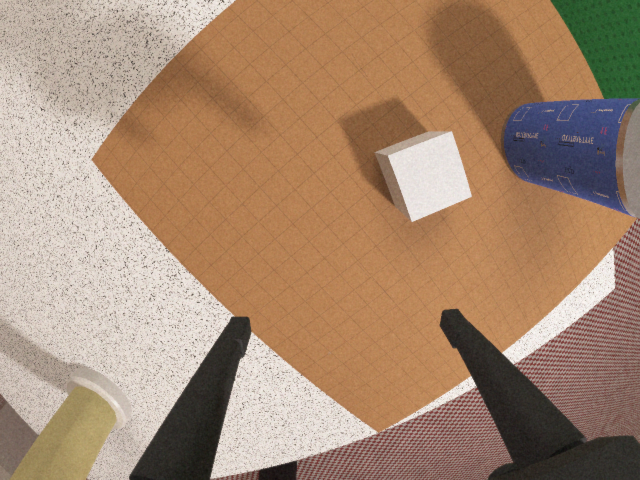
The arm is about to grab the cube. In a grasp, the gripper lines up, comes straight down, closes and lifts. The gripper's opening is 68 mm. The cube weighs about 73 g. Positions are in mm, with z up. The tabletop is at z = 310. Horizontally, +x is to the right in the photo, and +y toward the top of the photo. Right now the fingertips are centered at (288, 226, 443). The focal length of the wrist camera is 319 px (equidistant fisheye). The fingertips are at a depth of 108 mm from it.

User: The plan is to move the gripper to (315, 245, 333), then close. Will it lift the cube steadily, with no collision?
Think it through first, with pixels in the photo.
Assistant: Open fingertips: (321, 204) and (422, 204)
Their height above the table: 23 mm
Way in: a finger hits the cube at (434, 205).
Answer: No

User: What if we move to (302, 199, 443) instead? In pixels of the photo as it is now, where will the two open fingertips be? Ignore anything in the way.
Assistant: (295, 380) and (460, 368)

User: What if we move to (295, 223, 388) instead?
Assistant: (284, 269) and (415, 266)

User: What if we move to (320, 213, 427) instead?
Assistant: (338, 329) and (487, 318)

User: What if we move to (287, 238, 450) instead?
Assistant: (238, 305) and (450, 298)
